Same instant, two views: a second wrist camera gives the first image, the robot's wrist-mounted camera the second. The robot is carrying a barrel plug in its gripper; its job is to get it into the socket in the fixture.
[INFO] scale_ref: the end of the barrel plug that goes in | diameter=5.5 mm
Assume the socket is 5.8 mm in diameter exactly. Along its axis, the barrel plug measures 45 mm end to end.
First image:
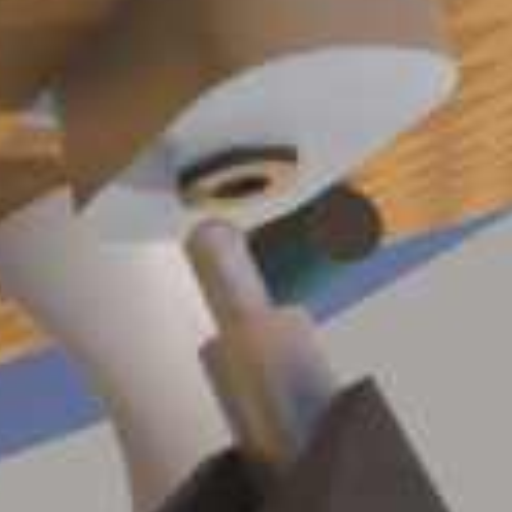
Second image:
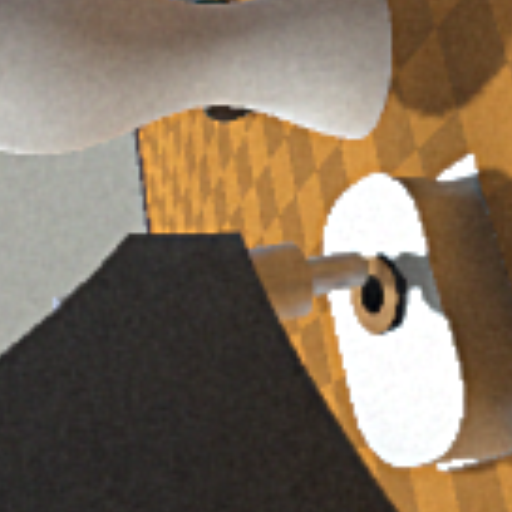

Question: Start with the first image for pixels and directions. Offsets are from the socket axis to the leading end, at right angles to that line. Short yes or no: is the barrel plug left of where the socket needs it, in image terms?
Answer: Yes
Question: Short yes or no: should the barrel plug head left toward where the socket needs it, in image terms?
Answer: No
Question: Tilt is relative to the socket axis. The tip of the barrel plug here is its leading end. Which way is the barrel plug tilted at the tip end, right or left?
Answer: Left
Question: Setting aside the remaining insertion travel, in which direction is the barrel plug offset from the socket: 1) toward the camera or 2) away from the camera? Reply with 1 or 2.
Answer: 2
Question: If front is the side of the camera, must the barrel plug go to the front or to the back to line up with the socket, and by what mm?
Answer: To the front, 1.4 mm.
